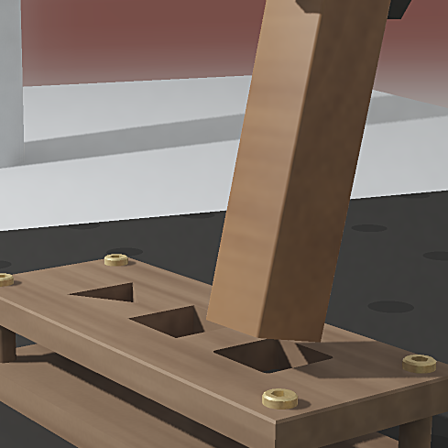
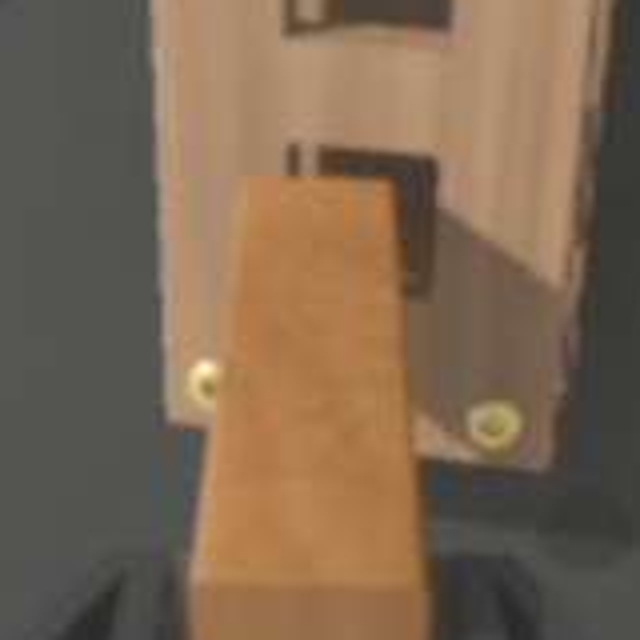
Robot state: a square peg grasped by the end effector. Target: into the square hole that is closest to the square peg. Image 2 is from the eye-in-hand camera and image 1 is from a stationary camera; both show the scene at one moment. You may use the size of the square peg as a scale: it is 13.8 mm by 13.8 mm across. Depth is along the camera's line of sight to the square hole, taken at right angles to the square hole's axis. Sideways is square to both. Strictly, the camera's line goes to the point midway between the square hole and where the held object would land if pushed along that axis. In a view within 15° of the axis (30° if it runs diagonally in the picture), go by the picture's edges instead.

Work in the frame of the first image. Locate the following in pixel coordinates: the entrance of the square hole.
(272, 354)

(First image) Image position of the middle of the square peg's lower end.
(262, 330)

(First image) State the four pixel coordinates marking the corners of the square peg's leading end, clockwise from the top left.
(204, 319), (267, 323), (322, 342), (257, 338)

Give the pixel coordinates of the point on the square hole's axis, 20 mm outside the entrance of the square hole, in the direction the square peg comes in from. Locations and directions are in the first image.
(275, 237)

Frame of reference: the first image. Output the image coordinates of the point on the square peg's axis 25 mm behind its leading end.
(292, 179)

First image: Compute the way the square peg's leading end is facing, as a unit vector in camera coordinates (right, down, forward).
[-0.16, 0.97, 0.17]

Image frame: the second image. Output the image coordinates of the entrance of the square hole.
(359, 223)

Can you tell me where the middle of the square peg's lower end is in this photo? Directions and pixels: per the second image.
(316, 250)

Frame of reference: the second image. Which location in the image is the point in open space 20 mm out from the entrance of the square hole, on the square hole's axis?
(308, 312)

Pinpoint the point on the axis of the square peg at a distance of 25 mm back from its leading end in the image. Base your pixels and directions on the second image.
(313, 373)

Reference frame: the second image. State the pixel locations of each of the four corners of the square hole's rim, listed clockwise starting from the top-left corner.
(285, 141), (440, 155), (432, 302), (284, 286)

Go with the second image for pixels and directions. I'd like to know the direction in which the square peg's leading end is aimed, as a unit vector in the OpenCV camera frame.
[0.03, -0.54, 0.84]

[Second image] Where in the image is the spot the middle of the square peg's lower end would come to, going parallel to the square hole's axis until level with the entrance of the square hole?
(328, 229)

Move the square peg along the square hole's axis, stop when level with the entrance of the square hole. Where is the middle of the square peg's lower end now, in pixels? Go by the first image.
(262, 359)

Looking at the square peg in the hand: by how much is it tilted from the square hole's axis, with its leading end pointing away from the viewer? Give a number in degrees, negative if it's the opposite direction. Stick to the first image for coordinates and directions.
-9

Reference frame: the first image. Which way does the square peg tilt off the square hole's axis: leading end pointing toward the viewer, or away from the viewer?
toward

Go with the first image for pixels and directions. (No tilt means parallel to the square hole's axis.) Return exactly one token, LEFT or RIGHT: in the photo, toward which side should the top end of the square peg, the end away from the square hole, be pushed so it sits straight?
LEFT

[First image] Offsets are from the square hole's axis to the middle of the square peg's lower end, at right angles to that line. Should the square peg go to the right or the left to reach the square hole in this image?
The right

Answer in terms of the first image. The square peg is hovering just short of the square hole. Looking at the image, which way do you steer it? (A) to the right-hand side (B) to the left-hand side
A

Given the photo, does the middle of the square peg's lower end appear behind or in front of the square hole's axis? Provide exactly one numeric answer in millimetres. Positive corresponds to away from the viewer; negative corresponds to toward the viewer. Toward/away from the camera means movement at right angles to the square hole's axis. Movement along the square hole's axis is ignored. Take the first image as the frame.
-2.7
